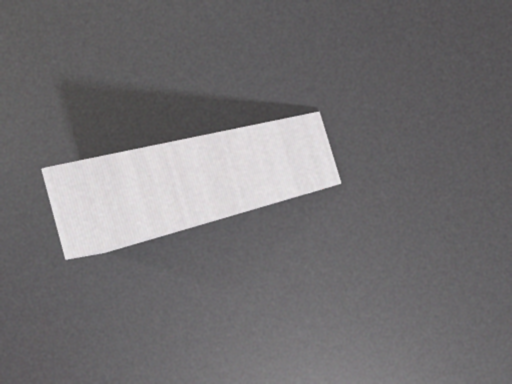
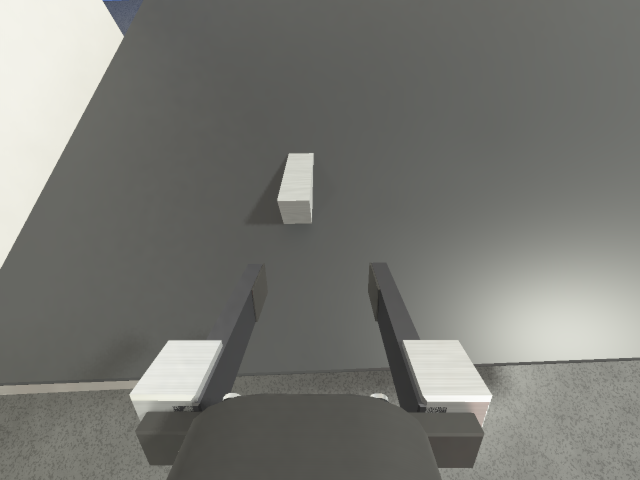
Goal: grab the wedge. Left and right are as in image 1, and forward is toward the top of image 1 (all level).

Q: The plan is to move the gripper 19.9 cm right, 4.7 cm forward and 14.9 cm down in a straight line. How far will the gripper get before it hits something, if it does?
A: About 15.2 cm
